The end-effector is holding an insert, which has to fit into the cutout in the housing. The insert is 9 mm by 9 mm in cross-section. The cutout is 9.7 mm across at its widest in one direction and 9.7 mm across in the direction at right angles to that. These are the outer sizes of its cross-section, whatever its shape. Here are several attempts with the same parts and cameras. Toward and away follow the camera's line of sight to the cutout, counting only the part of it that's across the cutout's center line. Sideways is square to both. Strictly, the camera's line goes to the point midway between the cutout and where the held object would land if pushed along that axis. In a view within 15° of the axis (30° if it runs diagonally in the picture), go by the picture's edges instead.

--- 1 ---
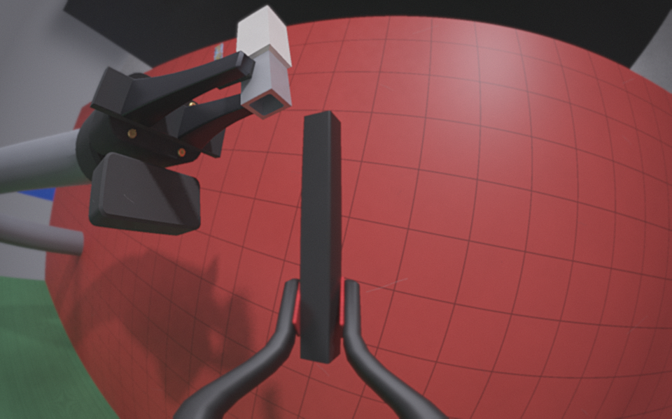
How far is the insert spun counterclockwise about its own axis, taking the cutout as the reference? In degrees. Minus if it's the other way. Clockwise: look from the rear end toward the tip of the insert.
1
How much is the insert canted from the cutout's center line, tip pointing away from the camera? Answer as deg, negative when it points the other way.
-5
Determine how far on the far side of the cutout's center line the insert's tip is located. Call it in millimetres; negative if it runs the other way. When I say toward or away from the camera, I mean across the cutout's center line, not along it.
-7.7
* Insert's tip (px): (322, 119)
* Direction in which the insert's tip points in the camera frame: [0.01, -0.99, 0.15]

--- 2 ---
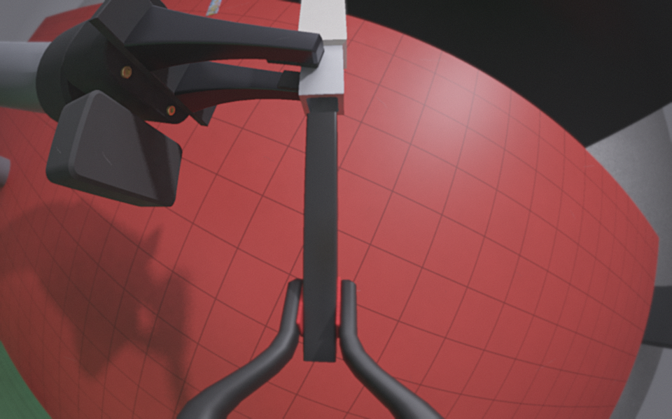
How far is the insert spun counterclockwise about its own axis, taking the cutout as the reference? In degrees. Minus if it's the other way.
0
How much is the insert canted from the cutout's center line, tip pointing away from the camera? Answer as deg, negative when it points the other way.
0
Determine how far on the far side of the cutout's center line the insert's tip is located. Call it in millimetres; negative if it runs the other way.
0.0
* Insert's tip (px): (322, 119)
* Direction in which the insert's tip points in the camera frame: [0.01, -0.99, 0.15]

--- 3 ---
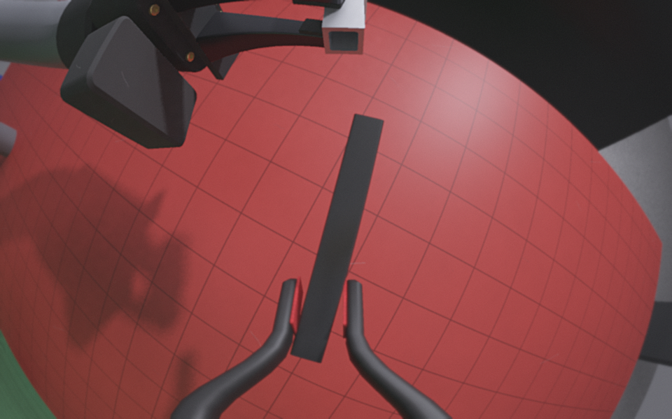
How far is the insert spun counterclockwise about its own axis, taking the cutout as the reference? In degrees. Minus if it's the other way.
0
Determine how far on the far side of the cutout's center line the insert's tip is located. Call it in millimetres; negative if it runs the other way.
7.0
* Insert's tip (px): (368, 123)
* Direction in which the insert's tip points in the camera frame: [0.26, -0.96, 0.13]

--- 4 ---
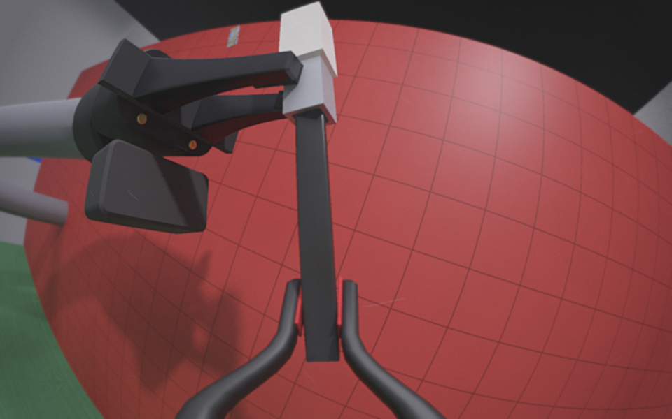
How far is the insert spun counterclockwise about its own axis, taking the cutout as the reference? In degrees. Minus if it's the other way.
-15
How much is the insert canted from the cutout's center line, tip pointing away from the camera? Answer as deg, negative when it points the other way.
0
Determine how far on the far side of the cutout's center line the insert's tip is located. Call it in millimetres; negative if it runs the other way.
0.0
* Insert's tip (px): (311, 123)
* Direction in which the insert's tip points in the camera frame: [-0.06, -0.98, 0.20]

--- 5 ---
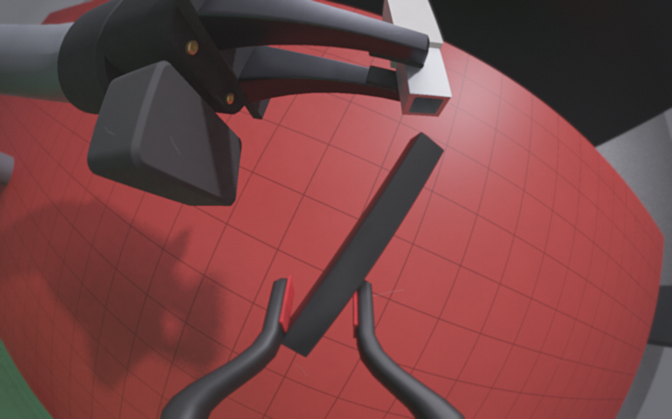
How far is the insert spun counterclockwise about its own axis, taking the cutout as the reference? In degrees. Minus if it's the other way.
-12
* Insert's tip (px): (426, 144)
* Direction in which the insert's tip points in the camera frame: [0.56, -0.82, 0.07]

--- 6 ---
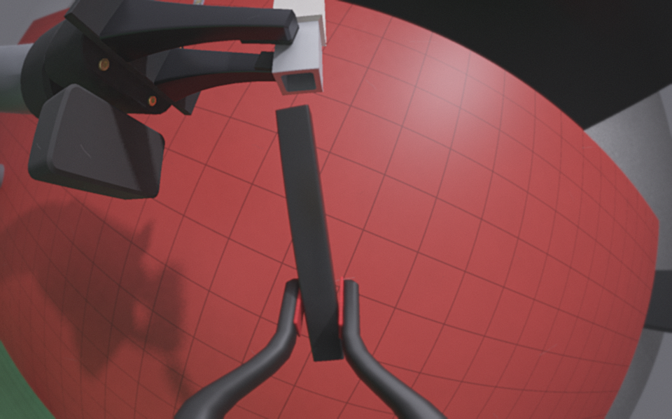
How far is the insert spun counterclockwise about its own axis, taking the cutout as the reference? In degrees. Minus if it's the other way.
0
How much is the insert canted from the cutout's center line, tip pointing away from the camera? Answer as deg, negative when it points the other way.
-7
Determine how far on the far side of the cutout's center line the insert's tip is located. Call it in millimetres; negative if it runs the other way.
-2.1
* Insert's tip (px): (294, 112)
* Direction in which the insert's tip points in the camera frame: [-0.14, -0.99, -0.02]

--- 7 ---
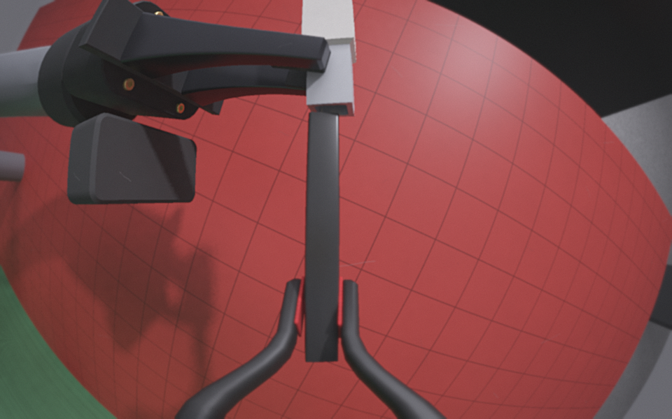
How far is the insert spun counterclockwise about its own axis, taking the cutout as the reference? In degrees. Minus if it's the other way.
-14
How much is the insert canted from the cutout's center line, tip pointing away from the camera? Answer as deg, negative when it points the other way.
11
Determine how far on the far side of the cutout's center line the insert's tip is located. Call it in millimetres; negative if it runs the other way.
-0.1
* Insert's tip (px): (322, 119)
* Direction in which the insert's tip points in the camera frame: [0.01, -0.99, 0.15]

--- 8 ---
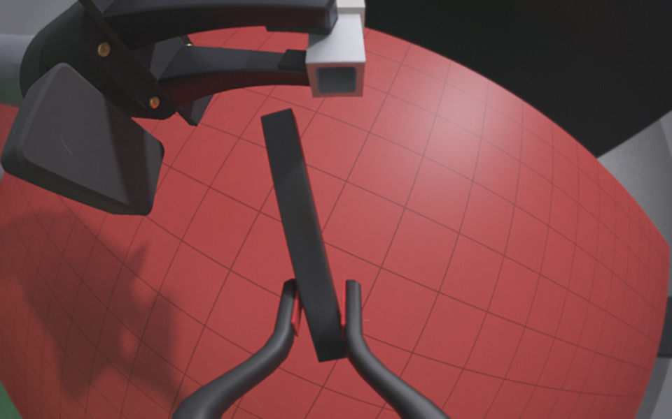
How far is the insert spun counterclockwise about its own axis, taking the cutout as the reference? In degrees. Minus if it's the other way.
0
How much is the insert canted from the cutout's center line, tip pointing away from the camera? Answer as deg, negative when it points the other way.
-11
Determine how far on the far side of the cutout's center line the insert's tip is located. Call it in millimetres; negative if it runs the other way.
14.9
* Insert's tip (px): (278, 117)
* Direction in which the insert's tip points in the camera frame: [-0.22, -0.97, 0.02]
